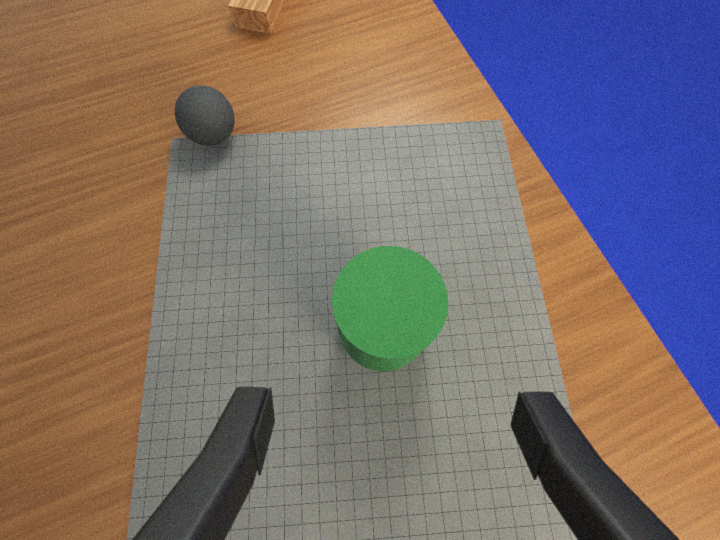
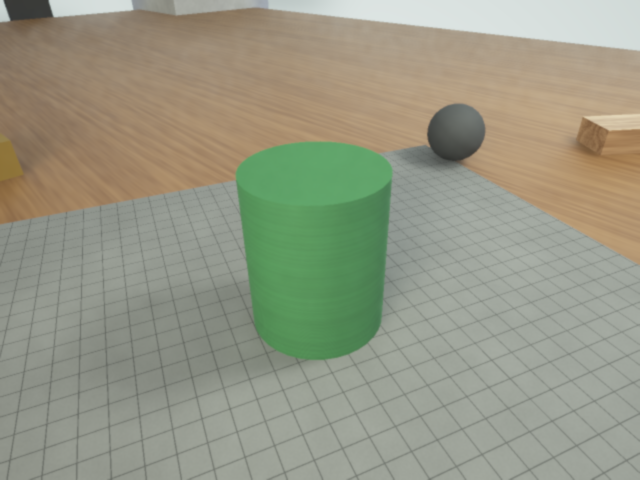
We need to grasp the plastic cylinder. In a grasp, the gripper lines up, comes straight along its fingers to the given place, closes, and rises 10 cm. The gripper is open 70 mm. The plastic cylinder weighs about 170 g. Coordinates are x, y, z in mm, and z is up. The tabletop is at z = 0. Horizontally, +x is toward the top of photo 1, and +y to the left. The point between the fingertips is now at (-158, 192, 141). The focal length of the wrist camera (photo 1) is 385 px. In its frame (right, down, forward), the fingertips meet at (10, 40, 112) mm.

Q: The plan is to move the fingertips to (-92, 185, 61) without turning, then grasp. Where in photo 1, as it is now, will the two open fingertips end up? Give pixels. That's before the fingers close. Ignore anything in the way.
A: (327, 277) and (456, 279)

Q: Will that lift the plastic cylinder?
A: Yes.

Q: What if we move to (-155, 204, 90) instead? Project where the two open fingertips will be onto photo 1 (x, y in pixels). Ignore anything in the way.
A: (271, 398) and (439, 401)

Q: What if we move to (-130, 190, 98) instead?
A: (306, 334) and (473, 337)

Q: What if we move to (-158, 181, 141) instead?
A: (311, 404) and (552, 408)

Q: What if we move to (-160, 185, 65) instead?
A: (321, 410) and (469, 412)

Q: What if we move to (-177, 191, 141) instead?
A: (271, 477) and (527, 481)

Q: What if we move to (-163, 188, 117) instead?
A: (298, 419) and (502, 422)

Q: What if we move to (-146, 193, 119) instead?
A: (286, 369) and (484, 372)

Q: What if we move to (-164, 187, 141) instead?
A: (292, 428) and (537, 432)
